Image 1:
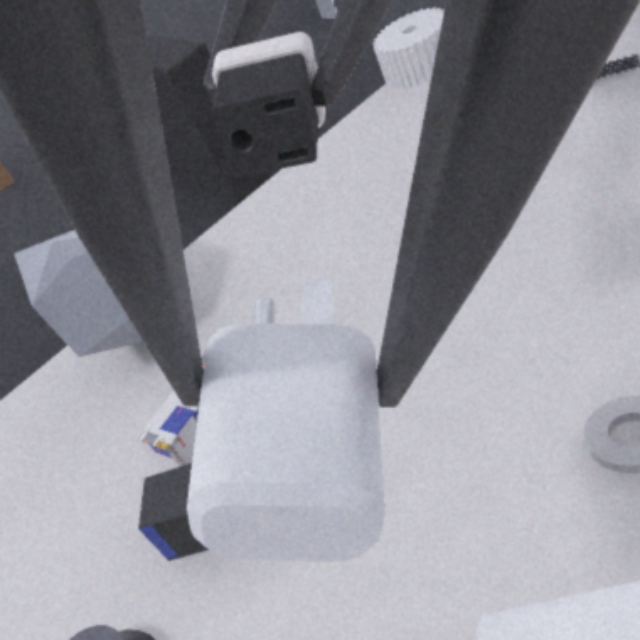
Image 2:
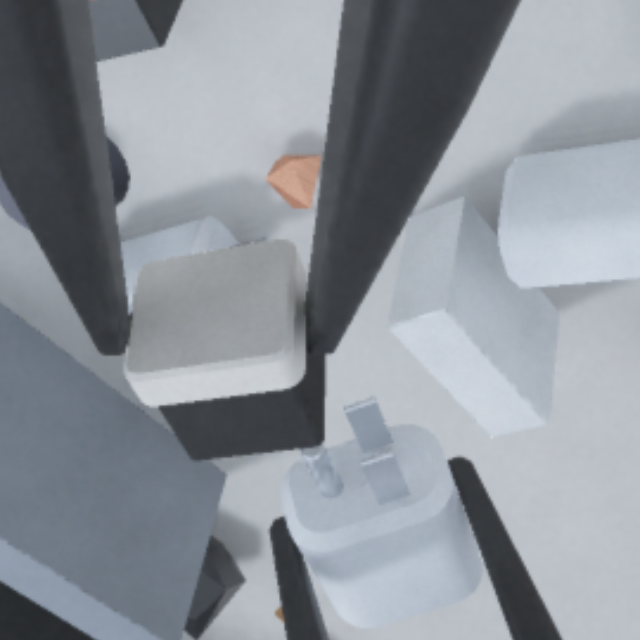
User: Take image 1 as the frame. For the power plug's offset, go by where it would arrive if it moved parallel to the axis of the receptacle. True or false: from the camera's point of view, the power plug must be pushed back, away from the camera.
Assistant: False

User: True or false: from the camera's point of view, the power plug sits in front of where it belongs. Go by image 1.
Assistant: False

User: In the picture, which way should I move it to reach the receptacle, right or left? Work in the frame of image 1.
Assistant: left

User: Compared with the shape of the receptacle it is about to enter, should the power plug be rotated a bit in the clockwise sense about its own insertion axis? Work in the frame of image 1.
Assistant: No
